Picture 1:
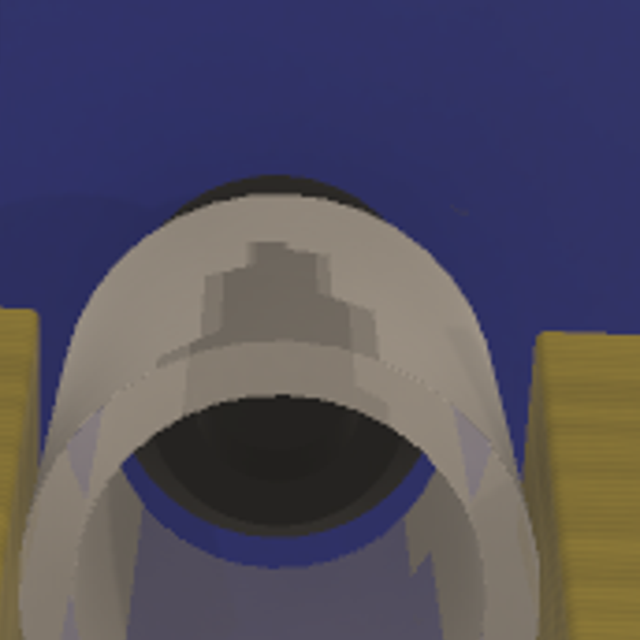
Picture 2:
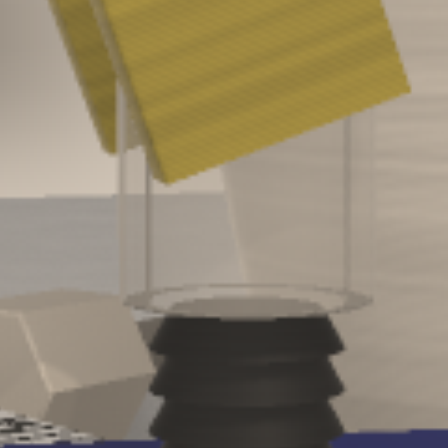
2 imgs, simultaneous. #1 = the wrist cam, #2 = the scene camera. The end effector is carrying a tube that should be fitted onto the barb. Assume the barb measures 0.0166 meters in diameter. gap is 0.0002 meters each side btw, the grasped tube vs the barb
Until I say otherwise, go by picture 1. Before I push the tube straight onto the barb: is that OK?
Yes. It's lined up and straight, so guide it straight on.
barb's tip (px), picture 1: x=277, y=401
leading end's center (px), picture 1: x=278, y=404
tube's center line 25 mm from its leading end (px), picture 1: x=278, y=589
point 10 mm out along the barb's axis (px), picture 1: x=278, y=466
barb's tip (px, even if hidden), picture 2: x=246, y=307
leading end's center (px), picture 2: x=247, y=300
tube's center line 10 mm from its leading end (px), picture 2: x=247, y=181
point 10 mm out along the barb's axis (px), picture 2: x=247, y=188
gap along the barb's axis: 0.6 mm
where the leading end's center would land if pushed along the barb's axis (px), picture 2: x=247, y=307
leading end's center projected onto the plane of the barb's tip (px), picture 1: x=277, y=401
